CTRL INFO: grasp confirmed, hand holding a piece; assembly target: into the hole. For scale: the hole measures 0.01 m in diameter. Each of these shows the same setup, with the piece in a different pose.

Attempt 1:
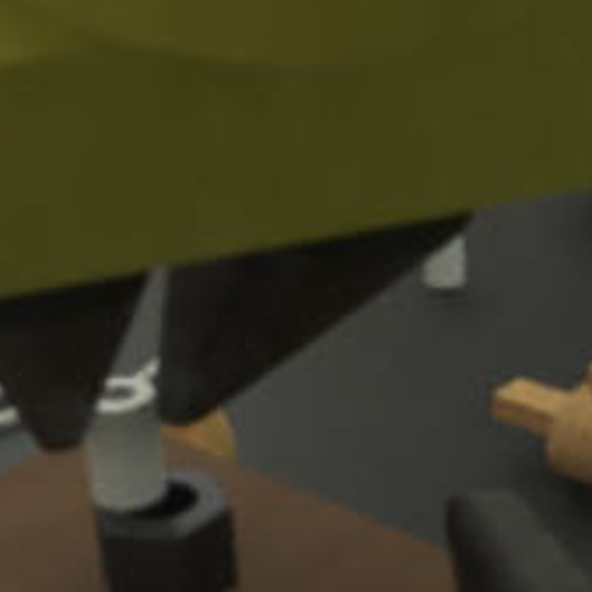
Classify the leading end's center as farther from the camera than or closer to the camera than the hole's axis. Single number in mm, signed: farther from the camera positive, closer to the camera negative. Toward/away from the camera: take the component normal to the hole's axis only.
3.3
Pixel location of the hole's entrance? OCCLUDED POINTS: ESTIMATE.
[160, 499]

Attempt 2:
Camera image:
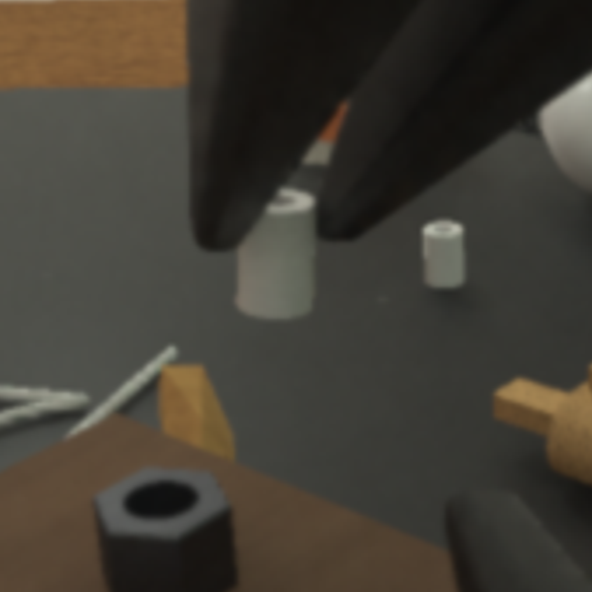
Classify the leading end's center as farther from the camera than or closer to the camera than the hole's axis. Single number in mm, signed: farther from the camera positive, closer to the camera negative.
8.4
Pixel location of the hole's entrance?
[160, 499]

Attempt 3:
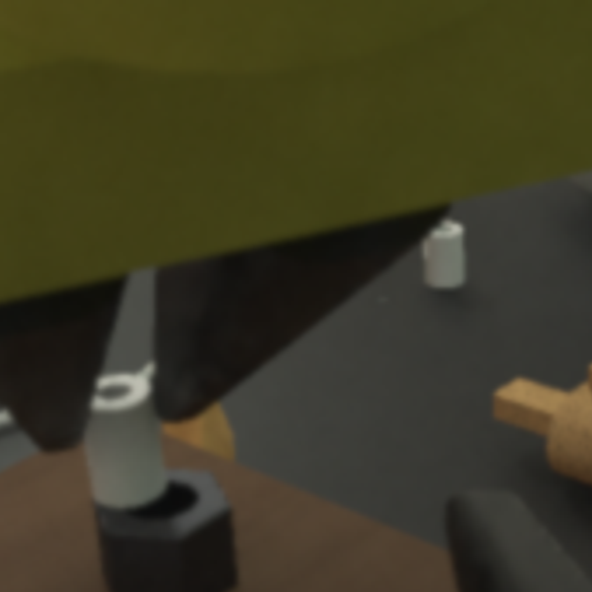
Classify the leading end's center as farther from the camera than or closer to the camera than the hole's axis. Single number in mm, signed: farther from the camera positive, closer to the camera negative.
3.7
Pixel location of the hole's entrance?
[160, 499]
